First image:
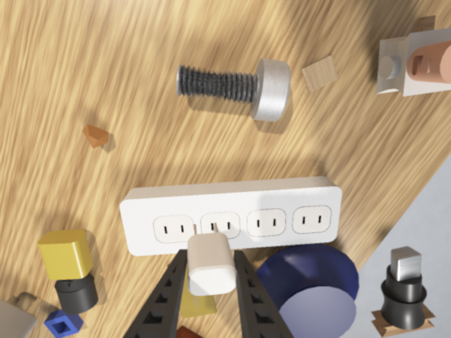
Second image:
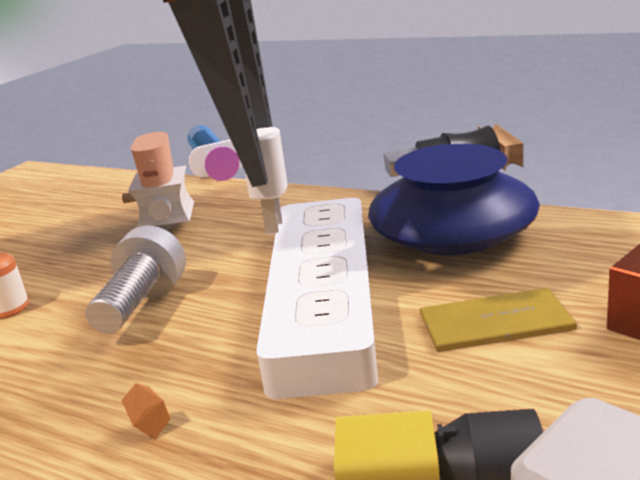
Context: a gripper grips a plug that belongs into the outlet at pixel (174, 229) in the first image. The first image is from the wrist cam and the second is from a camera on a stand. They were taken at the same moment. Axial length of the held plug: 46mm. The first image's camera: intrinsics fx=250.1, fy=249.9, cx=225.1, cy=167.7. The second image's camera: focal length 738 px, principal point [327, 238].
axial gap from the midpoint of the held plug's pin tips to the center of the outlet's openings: 30 mm
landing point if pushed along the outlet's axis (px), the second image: [283, 284]
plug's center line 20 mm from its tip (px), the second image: [268, 188]
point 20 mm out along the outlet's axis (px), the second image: [316, 269]
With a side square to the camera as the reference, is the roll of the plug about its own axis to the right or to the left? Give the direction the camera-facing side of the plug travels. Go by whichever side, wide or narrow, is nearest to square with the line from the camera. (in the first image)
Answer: right
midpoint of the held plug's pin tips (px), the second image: [274, 228]
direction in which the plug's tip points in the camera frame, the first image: [-0.15, -0.32, 0.93]
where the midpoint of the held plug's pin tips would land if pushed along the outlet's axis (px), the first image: [206, 204]
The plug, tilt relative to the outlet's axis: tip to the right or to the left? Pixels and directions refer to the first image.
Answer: left
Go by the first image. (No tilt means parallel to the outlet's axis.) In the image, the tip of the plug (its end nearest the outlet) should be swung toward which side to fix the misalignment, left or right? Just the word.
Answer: right
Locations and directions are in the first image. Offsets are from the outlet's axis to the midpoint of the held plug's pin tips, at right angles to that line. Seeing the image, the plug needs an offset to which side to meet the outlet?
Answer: The left
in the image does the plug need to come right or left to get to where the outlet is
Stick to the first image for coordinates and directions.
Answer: left
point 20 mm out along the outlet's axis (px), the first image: [169, 245]
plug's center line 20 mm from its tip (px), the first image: [208, 246]
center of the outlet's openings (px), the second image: [322, 307]
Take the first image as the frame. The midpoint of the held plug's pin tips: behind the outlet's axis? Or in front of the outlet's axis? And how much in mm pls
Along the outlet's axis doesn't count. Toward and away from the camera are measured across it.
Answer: 25 mm in front
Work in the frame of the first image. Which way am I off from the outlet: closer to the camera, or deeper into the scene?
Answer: Closer to the camera.
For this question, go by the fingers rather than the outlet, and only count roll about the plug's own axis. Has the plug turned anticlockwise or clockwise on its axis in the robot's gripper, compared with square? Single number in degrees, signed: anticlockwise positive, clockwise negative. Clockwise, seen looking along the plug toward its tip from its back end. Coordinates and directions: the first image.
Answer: 2
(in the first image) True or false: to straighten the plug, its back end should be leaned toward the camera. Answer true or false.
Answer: false
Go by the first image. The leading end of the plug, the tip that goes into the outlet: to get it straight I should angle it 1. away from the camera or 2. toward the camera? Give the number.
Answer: 2
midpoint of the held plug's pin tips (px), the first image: [205, 227]
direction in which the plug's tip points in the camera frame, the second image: [0.12, 0.94, 0.33]
